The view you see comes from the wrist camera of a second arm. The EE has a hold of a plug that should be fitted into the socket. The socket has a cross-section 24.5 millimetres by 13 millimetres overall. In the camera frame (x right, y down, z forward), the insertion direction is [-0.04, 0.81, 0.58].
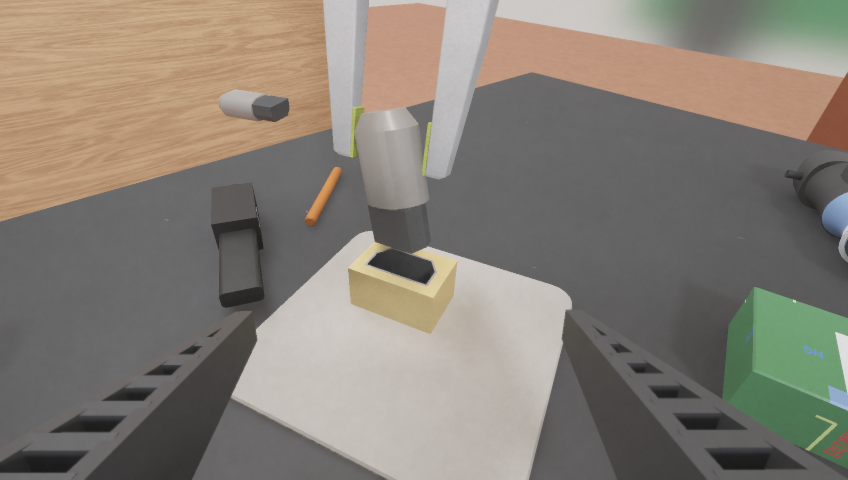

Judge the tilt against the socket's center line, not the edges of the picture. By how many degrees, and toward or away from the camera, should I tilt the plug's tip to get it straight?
16 degrees, away from the camera.
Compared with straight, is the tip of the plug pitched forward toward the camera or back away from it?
The tip is pitched forward toward the camera.
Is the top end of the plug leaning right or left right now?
Left
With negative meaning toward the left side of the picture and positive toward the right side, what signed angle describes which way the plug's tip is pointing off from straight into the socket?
+10°
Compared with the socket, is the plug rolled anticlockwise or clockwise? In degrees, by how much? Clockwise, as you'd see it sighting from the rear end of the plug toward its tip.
clockwise, 24°
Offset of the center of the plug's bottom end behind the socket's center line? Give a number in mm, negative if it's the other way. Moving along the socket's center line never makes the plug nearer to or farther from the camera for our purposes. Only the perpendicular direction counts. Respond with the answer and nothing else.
7.6
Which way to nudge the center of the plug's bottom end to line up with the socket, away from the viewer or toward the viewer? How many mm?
toward, 7.6 mm
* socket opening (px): (403,264)
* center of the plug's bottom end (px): (405,242)
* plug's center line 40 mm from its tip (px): (387,137)
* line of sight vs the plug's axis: 71°
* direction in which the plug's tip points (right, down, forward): [0.14, 0.93, 0.33]
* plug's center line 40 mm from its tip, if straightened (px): (406,144)
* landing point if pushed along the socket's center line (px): (404,252)
